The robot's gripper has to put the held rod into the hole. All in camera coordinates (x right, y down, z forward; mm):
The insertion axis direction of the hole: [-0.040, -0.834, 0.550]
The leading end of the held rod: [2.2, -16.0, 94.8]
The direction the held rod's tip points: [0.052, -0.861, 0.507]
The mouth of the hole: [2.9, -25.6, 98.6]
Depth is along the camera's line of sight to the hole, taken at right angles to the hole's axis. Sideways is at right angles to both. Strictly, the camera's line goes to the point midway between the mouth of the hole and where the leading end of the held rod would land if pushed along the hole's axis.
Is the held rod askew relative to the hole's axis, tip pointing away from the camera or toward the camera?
Toward
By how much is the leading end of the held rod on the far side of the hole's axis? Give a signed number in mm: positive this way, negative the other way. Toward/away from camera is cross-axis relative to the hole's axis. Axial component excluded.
2.1
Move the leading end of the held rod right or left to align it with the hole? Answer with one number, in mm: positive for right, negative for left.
1.3
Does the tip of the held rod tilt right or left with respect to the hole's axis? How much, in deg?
5° right
